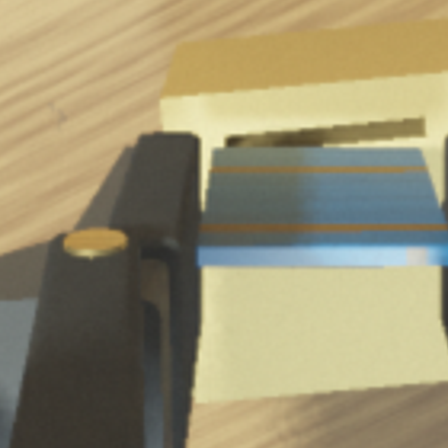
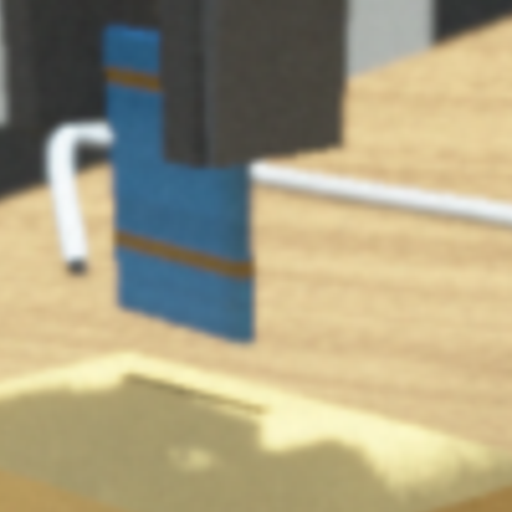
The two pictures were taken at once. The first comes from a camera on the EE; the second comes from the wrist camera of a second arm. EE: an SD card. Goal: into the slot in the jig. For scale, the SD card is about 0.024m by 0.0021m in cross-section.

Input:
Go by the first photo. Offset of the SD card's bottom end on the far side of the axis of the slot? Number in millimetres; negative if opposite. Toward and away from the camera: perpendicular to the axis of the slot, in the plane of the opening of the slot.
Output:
0.0
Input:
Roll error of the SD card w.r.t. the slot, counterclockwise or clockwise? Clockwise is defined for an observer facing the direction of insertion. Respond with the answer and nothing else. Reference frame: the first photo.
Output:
clockwise
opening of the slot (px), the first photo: (325, 136)
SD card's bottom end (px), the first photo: (316, 155)
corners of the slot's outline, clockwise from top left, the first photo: (223, 135), (425, 117), (426, 136), (225, 155)
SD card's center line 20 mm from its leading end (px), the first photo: (321, 213)
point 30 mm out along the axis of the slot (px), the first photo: (334, 220)
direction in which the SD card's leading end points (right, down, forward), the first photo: [-0.01, -0.22, 0.98]
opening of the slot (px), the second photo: (194, 392)
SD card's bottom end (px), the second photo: (184, 326)
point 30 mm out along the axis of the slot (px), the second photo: (185, 126)
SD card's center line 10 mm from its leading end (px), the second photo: (181, 238)
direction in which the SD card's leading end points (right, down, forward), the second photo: [0.02, 0.95, 0.30]
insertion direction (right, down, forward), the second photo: [0.02, 0.95, 0.30]
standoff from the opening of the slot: 7.4 mm
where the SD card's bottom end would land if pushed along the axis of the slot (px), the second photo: (186, 390)
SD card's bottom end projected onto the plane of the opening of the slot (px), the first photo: (314, 137)
